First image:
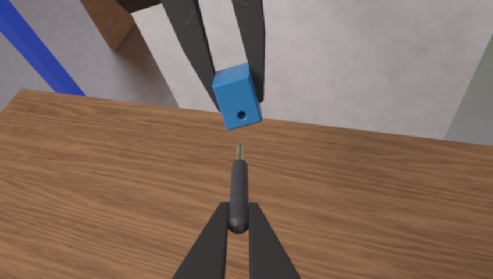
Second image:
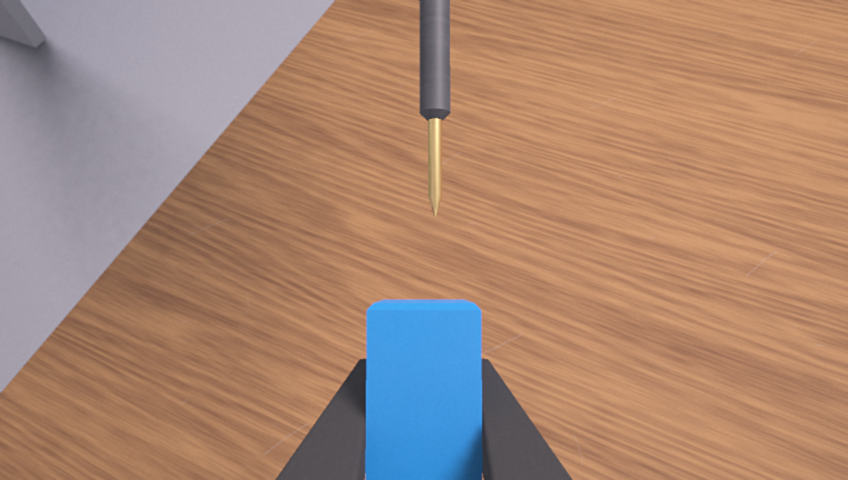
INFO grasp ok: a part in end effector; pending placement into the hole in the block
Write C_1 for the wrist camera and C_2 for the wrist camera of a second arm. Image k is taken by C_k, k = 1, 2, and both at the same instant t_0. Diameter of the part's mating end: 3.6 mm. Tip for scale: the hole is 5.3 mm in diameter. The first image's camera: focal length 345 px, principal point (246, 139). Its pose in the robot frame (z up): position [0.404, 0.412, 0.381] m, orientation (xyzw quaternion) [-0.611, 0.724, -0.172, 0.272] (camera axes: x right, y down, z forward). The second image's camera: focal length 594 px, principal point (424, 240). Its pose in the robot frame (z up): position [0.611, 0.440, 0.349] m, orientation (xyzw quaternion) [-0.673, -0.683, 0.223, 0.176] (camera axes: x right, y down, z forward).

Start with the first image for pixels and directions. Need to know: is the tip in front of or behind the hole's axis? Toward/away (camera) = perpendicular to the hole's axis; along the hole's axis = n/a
behind
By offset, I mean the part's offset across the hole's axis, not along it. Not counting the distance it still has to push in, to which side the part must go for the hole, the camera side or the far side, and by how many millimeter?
To the camera side, 8.6 mm.
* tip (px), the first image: (240, 143)
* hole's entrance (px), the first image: (242, 115)
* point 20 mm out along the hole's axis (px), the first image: (241, 128)
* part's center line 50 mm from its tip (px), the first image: (239, 191)
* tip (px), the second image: (435, 216)
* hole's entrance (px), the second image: (422, 300)
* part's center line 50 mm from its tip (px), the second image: (434, 29)
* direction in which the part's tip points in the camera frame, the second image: [0.00, 1.00, -0.07]
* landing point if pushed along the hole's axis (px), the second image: (435, 299)
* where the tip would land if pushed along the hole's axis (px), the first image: (240, 128)
